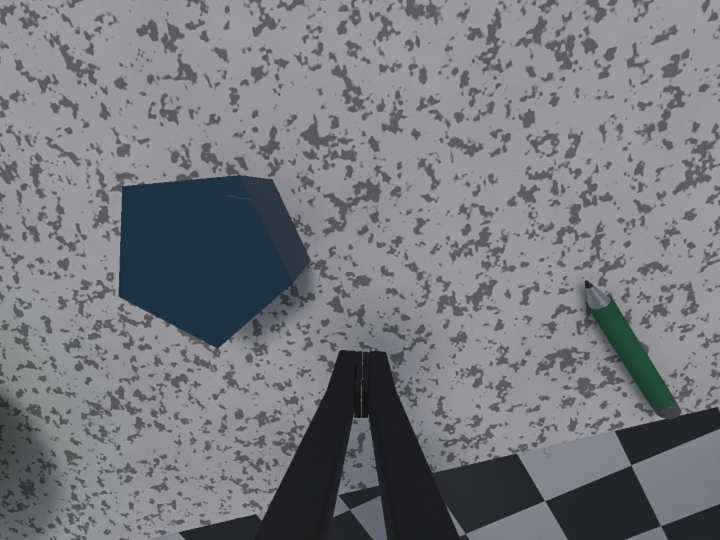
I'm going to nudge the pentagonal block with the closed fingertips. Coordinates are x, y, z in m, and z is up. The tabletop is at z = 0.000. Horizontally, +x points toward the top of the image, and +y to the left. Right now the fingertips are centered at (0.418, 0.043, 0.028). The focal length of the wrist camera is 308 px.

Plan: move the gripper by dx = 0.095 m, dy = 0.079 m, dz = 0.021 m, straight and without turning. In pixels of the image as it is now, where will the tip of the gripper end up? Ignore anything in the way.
(89, 104)

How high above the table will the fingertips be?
0.049 m

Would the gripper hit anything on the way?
Yes.

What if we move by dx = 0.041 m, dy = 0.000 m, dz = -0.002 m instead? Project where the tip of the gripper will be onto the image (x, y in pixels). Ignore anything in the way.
(362, 267)

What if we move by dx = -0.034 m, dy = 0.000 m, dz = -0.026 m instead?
(362, 392)
